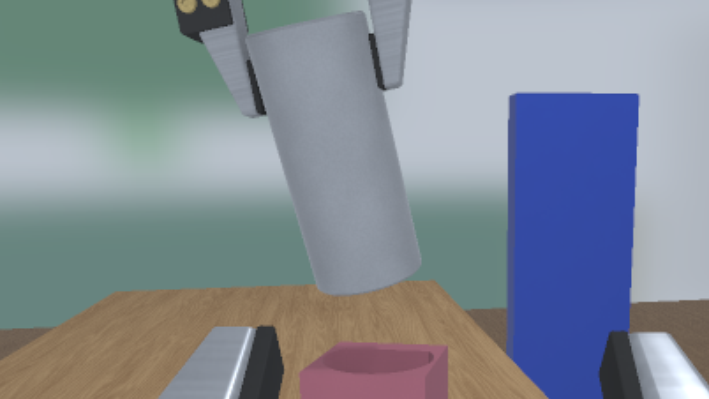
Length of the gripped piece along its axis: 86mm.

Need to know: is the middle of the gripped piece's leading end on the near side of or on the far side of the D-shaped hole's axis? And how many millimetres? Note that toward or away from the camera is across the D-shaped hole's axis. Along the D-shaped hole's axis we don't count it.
Hard to tell from this view: somewhere between 3 mm to the near side and 8 mm to the far side. A closer look or another angle would help.
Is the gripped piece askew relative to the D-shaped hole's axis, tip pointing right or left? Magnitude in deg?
12° right
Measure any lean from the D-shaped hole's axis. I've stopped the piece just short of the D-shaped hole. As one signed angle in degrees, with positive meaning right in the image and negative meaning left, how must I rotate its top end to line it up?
12°
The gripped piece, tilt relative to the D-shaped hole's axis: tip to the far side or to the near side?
far side
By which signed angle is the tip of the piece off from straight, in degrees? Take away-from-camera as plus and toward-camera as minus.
+10°
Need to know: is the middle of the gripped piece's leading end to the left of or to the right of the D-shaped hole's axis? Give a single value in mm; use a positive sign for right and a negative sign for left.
-2
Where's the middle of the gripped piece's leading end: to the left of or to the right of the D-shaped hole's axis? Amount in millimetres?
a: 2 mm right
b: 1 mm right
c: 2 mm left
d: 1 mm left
c
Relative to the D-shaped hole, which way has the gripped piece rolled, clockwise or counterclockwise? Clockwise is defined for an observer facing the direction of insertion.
counterclockwise
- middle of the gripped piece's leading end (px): [370, 275]
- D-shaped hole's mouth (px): [378, 357]
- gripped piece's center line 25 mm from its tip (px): [352, 208]
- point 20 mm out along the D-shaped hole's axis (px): [376, 304]
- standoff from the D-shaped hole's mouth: 30 mm
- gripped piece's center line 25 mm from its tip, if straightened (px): [367, 204]
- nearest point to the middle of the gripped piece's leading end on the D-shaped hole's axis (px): [375, 275]
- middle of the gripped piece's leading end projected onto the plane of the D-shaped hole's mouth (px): [372, 357]
